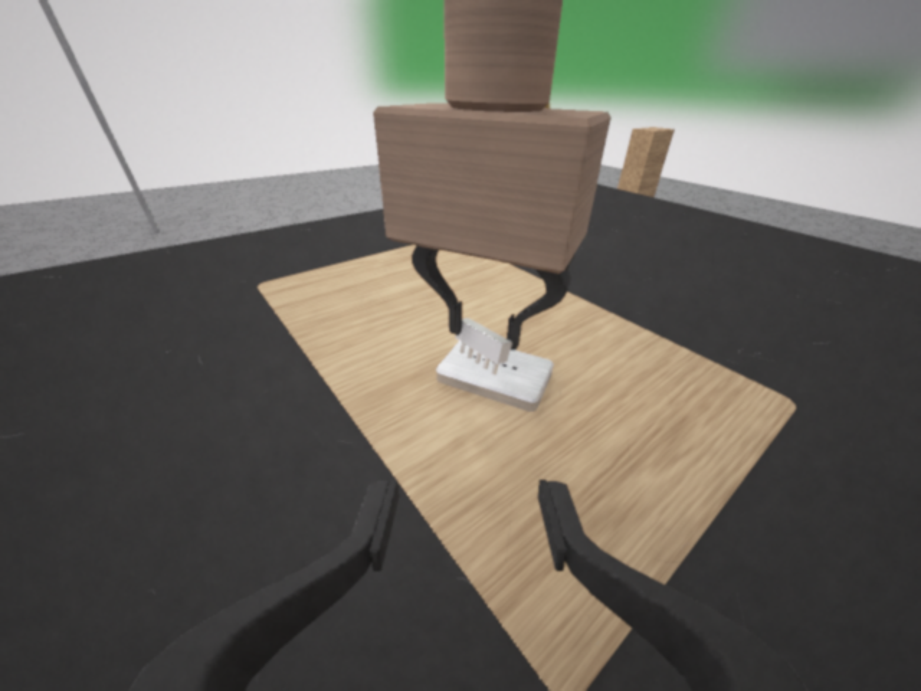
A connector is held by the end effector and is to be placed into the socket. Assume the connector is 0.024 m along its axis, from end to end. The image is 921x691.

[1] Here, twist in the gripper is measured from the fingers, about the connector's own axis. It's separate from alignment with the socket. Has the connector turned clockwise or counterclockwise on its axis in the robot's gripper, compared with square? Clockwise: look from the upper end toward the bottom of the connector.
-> Clockwise

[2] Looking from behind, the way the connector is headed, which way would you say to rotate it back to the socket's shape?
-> Counterclockwise.

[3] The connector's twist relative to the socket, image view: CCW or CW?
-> CW

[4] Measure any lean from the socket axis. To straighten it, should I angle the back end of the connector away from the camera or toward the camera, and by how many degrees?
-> Toward the camera, 14 degrees

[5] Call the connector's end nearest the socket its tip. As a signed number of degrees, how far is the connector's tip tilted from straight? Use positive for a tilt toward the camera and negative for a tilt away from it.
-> +14°

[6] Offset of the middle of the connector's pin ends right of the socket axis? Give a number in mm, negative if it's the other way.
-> -12.4

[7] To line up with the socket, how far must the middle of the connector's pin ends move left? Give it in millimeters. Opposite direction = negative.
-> -12.4

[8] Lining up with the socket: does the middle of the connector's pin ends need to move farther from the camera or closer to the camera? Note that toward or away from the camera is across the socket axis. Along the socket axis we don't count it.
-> Farther

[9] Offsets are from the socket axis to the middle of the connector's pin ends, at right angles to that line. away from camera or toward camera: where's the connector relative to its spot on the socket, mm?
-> toward camera, 30.4 mm
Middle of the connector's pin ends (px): (477,363)
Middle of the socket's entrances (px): (494,362)
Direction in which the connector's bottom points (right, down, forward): [-0.18, 0.90, 0.40]
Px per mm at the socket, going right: 1.3
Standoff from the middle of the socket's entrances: 22.3 mm
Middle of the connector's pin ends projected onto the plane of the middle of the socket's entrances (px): (476,388)
